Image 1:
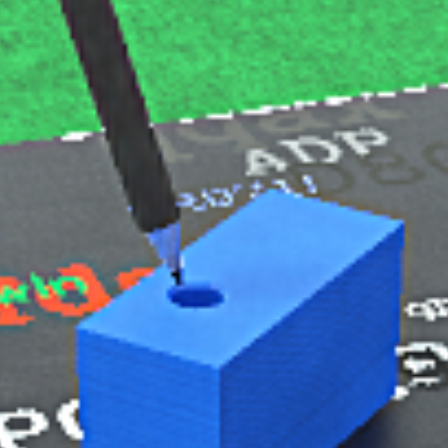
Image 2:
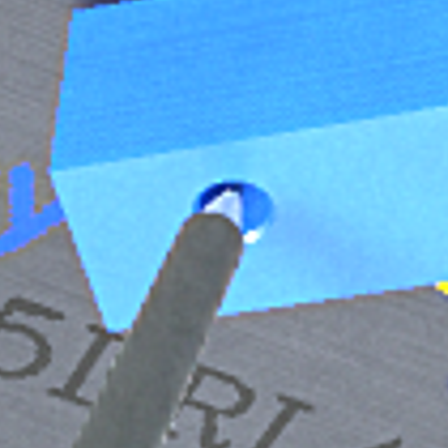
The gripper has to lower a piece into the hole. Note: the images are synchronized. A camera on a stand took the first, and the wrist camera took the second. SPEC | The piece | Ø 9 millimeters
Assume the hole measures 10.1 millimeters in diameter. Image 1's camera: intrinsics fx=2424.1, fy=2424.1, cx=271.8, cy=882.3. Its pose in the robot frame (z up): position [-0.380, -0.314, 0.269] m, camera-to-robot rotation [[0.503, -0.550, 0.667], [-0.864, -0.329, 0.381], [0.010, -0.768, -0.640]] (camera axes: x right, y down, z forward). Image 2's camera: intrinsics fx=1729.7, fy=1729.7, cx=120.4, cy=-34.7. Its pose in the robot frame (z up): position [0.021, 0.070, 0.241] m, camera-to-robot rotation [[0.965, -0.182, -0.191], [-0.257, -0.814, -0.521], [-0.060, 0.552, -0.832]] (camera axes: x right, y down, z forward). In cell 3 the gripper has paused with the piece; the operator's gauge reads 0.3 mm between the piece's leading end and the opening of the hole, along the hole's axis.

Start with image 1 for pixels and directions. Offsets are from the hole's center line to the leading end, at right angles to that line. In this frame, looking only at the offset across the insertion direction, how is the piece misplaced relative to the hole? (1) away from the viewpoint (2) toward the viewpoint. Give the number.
1
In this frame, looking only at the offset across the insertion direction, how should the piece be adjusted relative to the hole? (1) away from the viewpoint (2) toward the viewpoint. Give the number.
2
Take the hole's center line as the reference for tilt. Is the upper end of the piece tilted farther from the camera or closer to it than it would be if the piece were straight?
closer
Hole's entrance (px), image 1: [197, 294]
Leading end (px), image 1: [180, 283]
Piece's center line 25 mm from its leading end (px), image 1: [141, 167]
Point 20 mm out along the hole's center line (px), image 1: [196, 195]
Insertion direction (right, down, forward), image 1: [-0.01, 0.77, 0.64]
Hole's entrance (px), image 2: [233, 212]
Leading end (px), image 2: [236, 186]
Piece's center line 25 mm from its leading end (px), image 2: [190, 286]
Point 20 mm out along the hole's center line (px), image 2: [232, 315]
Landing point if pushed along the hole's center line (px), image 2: [236, 185]
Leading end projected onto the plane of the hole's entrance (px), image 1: [180, 285]
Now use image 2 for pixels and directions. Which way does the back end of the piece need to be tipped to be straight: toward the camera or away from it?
The back end needs to be tipped away from the camera.
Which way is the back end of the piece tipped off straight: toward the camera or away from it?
The back end is tipped toward the camera.
